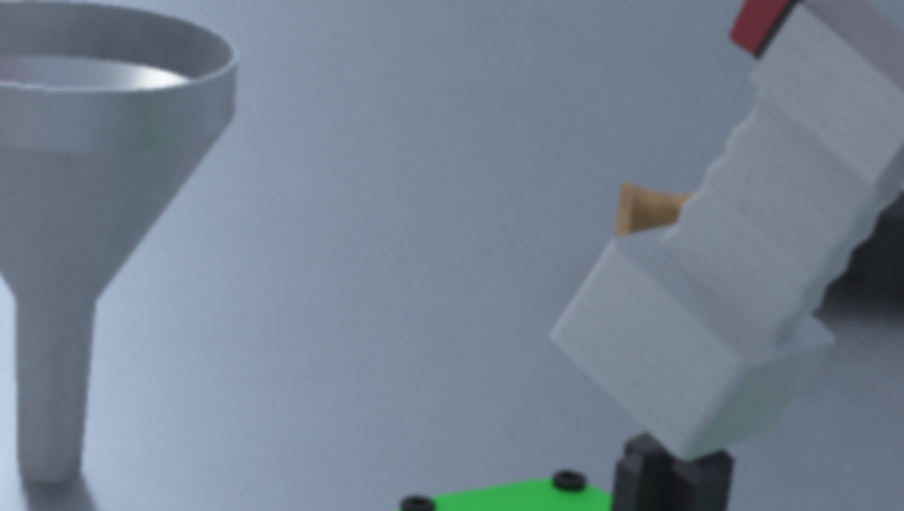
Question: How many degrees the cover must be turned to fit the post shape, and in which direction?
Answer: 22° clockwise

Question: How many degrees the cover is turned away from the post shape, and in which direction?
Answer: 22° counterclockwise

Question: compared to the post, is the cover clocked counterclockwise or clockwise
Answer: counterclockwise

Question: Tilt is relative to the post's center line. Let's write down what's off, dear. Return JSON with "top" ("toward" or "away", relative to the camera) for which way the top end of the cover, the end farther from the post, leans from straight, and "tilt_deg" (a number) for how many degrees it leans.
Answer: {"top": "toward", "tilt_deg": 7}

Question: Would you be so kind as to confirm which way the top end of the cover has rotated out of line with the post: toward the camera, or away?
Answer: Toward

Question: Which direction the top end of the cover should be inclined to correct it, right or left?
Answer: It should be inclined to the left.

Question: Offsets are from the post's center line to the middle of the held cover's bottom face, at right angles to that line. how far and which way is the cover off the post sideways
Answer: 4.0 mm left

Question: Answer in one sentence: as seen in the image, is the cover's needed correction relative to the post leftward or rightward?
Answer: Its needed correction is rightward.

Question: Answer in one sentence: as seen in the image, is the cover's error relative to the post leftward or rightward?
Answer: Its error is leftward.

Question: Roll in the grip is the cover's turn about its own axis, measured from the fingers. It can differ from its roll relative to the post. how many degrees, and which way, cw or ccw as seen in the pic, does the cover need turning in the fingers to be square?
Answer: 22° ccw

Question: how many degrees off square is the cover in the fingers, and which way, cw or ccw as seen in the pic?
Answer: 22° cw

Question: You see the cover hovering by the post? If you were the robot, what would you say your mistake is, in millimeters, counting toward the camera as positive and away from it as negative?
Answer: -4.8 mm
